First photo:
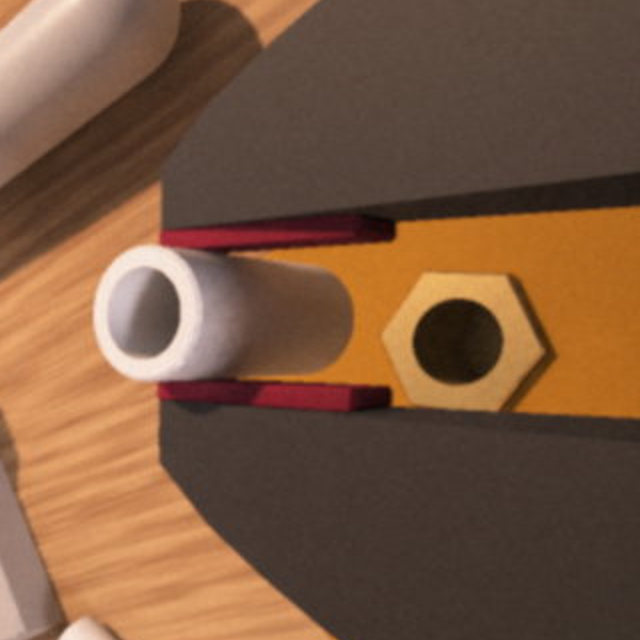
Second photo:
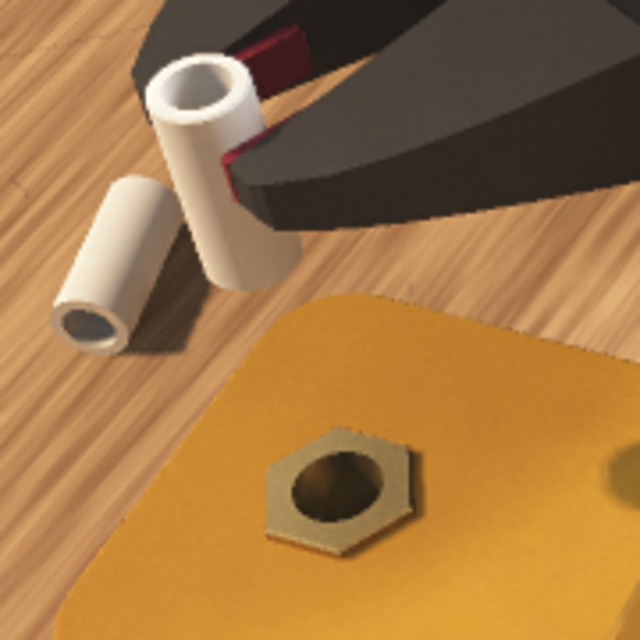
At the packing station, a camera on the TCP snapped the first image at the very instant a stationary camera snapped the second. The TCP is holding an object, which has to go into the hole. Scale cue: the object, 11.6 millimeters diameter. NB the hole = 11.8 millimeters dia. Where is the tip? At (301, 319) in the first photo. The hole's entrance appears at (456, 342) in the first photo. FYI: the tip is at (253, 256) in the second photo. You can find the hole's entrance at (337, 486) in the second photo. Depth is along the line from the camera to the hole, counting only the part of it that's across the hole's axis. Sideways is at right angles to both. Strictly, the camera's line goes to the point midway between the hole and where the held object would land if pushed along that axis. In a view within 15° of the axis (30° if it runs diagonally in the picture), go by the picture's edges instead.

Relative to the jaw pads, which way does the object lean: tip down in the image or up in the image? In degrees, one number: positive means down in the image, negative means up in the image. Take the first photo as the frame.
+1
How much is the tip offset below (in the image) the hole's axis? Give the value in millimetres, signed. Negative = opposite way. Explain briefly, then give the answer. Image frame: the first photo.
Tip at (301, 319), hole at (456, 342)
Gap along the axis ≈ 40.2 mm
Pushed straight in, it lands at (455, 324)
Its miss has a component of 17.7 px up in the image
Scale that way ≈ 7.51 px/mm
Offset = 17.7 / 7.51 = 2.4 mm
Answer: -2.4
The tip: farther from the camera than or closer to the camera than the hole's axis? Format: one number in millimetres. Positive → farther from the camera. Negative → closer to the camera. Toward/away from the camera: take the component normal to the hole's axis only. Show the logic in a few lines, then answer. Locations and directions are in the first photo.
The first photo: tip at (301, 319), hole at (456, 342)
The second photo: tip at (253, 256), hole at (337, 486)
Let g be the gap along the axis, d the offset away from the first photo's camera, and s the offset downward in the first photo
s ≈ -2.4 mm
In the first photo it looks 14.5 mm out along the axis: 0.36 g + 0.93 d + 0.02 s = 14.5
In the second photo it looks 28.7 mm out along the axis: 0.68 g - 0.27 d - 0.69 s = 28.7
Solving: g = 39.9 mm, d = 0.2 mm
Answer: +0.2
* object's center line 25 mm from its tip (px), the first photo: (152, 313)
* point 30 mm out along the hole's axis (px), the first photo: (349, 342)
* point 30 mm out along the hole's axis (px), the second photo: (285, 325)
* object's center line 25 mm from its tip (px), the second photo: (200, 95)
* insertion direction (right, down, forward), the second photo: [0.03, 0.69, 0.72]
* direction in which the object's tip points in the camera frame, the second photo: [0.04, 0.69, 0.72]
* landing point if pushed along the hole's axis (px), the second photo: (326, 477)
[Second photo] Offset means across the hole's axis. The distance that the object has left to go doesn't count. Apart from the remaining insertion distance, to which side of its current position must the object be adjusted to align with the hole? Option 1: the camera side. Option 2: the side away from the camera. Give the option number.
1
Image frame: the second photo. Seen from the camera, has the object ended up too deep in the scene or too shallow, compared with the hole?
Too deep
